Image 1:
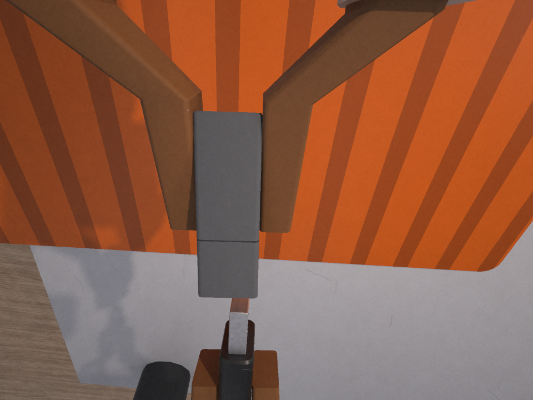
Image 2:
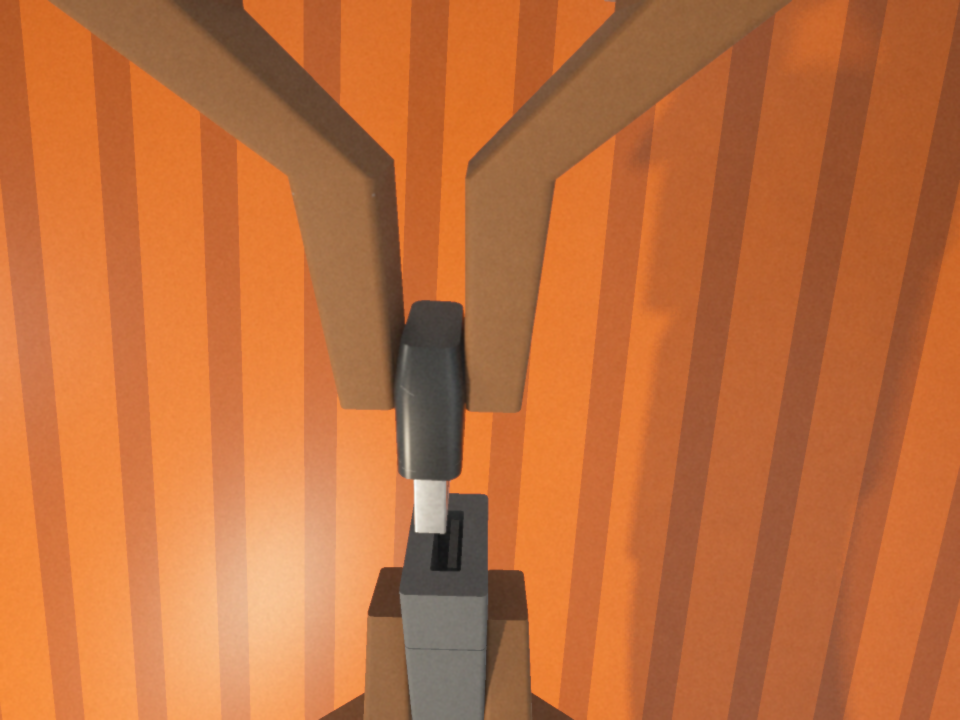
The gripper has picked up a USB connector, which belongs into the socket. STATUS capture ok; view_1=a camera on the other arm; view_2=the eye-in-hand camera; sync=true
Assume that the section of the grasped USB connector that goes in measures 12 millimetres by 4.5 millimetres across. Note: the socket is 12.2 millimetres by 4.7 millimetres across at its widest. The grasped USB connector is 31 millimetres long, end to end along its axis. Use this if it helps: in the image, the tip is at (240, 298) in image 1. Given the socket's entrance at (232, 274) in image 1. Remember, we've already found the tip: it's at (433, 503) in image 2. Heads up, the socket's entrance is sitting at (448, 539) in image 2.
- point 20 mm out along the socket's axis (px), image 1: (232, 341)
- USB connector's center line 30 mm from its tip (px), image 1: (236, 391)
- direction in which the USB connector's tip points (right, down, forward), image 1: [0.06, -0.97, -0.24]
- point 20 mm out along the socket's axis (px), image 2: (445, 441)
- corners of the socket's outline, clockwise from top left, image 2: (436, 510), (464, 510), (460, 571), (429, 571)
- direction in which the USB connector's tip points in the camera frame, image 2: [-0.04, 0.87, 0.50]
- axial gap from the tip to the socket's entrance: 7.2 mm
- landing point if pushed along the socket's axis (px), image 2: (435, 535)
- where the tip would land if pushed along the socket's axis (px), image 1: (240, 273)
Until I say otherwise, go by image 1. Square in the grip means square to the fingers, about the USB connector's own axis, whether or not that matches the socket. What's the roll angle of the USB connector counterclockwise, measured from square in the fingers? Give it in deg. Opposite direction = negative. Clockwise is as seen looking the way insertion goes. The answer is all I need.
0
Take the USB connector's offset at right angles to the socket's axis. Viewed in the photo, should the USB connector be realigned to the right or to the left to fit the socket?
Left
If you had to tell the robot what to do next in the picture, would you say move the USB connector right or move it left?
I'd say move it left.
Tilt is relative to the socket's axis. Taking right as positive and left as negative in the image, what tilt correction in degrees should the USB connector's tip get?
-2°
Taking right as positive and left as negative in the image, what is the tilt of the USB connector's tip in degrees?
2°
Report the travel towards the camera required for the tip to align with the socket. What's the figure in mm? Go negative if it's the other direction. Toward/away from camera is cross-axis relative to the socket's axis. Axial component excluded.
+0.4
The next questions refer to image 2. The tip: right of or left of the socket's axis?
left
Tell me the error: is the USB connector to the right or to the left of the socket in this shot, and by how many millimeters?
To the left, 2.0 millimeters
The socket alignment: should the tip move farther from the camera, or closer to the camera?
closer
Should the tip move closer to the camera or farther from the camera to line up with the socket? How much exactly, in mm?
closer, 0.8 mm
